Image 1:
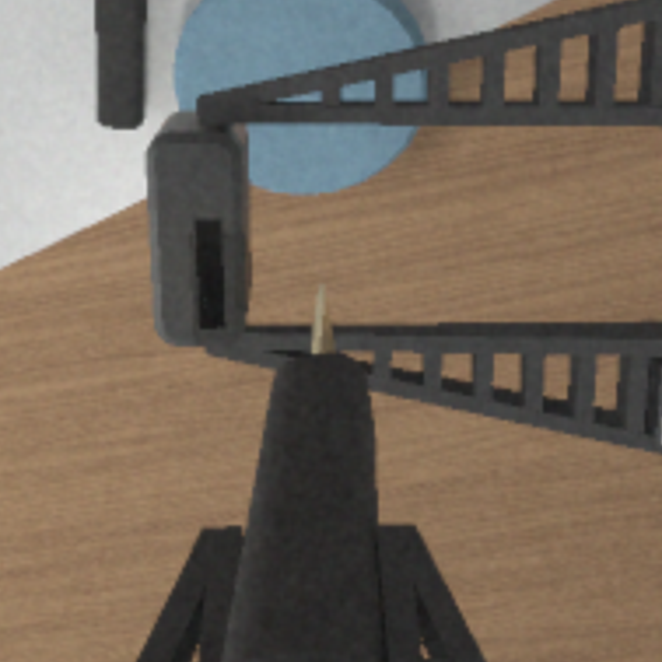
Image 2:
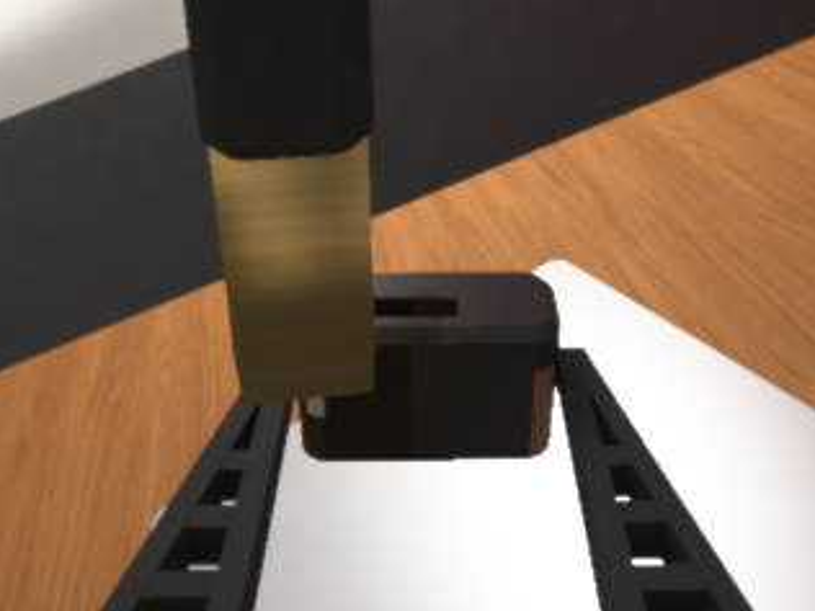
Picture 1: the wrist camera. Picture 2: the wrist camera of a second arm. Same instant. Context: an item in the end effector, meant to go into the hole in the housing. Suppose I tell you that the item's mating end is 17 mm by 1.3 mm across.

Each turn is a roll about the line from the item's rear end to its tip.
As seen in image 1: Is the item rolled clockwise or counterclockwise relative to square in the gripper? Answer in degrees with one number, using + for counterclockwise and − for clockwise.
9
